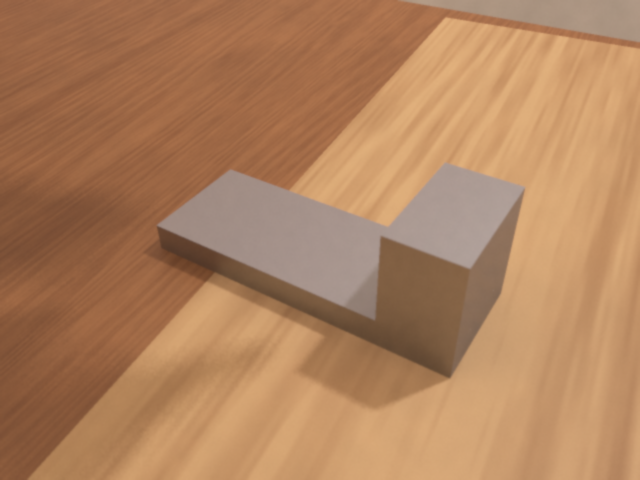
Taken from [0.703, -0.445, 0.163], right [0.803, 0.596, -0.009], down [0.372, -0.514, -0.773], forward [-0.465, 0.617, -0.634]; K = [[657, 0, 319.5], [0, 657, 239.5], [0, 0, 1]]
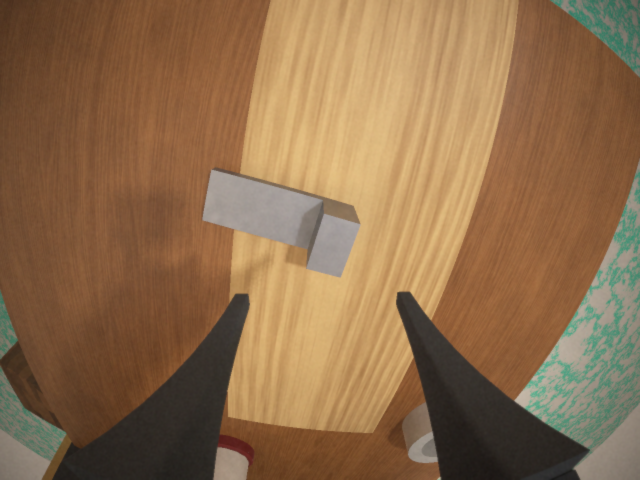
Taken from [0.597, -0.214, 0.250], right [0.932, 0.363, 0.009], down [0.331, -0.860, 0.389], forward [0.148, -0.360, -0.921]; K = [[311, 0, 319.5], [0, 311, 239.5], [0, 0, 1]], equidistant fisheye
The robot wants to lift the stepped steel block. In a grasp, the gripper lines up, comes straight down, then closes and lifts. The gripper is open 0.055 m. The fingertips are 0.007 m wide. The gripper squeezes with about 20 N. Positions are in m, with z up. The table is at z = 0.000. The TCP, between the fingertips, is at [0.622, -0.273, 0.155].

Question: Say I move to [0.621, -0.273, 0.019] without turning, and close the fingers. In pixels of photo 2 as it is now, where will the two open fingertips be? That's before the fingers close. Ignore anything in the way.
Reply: [282, 199] and [354, 199]

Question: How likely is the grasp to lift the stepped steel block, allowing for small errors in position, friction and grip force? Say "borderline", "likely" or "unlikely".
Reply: unlikely

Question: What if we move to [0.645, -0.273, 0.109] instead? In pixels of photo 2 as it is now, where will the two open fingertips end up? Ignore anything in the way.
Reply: [308, 263] and [413, 261]

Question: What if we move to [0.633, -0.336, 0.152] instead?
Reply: [241, 396] and [351, 398]
